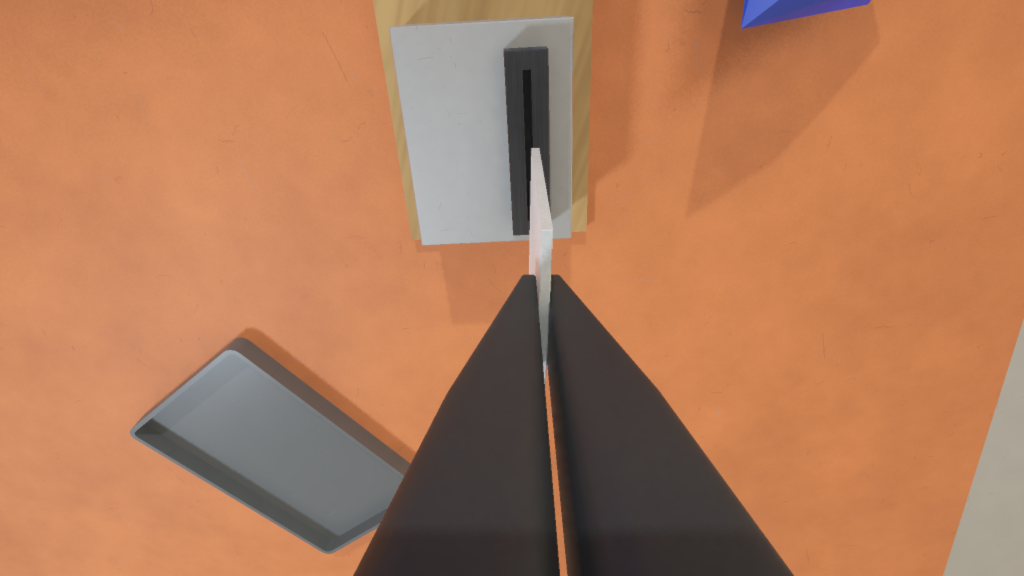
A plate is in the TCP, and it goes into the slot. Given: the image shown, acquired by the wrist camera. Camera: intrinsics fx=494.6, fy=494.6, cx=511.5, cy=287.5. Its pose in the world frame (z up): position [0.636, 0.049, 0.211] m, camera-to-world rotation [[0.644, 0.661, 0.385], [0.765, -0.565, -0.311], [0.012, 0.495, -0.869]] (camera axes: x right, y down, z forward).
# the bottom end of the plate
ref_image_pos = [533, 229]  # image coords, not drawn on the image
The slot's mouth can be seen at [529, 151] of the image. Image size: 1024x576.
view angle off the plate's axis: 25°
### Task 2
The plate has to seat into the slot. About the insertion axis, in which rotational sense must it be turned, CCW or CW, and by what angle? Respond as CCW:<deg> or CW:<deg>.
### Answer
CCW:3
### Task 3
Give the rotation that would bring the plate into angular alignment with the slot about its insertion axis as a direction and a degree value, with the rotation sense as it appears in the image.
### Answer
anticlockwise 3 deg
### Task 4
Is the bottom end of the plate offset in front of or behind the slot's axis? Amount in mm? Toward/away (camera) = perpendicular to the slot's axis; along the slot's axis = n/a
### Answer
behind, 16.6 mm
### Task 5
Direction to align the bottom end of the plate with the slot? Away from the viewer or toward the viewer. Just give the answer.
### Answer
toward
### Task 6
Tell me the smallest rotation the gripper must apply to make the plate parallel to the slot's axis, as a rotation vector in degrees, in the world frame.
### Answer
[-2, -1, 0]
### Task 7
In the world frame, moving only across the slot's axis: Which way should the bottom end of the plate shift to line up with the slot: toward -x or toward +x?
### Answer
-x
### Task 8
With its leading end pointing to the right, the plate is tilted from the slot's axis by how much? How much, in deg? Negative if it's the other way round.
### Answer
+1
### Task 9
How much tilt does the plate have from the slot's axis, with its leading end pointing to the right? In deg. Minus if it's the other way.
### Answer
+1
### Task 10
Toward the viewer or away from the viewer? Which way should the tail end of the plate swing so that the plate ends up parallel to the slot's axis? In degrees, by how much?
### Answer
toward, 1°
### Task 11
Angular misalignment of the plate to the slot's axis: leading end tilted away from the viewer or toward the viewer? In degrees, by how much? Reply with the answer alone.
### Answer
toward, 1°
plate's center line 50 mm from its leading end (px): [541, 326]
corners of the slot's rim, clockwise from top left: [522, 70], [530, 69], [535, 220], [527, 221]
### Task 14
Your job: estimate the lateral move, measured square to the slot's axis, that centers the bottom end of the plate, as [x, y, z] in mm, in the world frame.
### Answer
[-13.0, 10.5, 0.0]
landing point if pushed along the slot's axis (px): [529, 199]
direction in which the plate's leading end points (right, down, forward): [0.00, -0.52, 0.86]
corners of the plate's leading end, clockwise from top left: [531, 147], [539, 147], [534, 298], [528, 298]
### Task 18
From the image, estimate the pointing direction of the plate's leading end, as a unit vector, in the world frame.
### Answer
[-0.01, 0.03, -1.00]
